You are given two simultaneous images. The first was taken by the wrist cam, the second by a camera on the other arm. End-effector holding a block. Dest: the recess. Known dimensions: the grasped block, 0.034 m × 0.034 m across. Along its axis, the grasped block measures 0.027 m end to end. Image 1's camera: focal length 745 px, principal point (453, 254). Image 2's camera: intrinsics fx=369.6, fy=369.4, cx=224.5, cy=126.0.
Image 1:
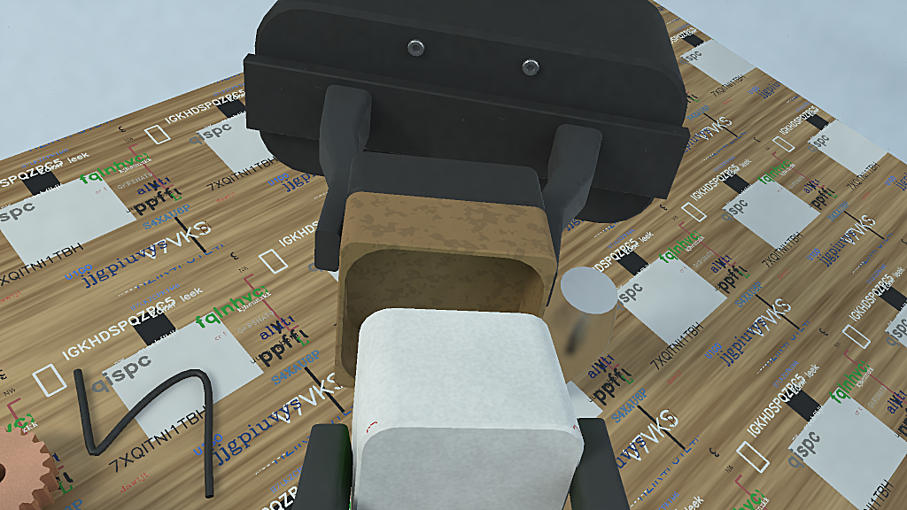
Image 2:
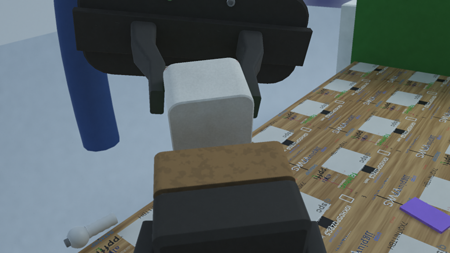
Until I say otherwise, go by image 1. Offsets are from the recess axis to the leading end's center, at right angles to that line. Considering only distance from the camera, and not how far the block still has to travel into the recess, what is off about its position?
It is too close to the camera

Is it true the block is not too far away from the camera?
Yes

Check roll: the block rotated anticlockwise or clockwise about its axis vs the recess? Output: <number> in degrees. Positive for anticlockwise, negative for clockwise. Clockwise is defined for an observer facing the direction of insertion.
-0.4

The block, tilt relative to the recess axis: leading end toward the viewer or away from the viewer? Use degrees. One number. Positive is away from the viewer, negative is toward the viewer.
+4.3

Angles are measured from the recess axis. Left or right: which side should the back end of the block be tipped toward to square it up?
Left

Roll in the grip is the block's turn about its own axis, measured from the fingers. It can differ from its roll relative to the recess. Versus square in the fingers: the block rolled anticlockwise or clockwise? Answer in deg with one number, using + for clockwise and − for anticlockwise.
+8.7
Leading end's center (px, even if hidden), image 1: (447, 380)
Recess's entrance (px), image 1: (439, 327)
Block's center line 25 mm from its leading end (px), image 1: (462, 491)
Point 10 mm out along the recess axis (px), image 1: (440, 361)
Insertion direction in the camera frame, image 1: [-0.03, -0.63, 0.77]
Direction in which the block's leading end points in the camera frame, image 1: [-0.10, -0.57, 0.82]
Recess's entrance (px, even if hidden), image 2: (220, 189)
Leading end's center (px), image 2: (212, 131)
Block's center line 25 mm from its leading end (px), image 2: (203, 93)
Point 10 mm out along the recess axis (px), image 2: (217, 170)
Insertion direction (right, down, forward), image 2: [0.13, 0.62, -0.77]
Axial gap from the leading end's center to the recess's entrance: 23.1 mm
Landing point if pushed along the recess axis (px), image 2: (219, 172)
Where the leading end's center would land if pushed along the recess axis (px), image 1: (444, 295)

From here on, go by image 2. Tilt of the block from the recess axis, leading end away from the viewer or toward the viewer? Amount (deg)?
Away, 5.1 deg

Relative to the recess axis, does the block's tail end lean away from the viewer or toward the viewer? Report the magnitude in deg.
Toward, 5.1 deg

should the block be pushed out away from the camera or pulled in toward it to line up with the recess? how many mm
pushed out away from the camera, 9.2 mm
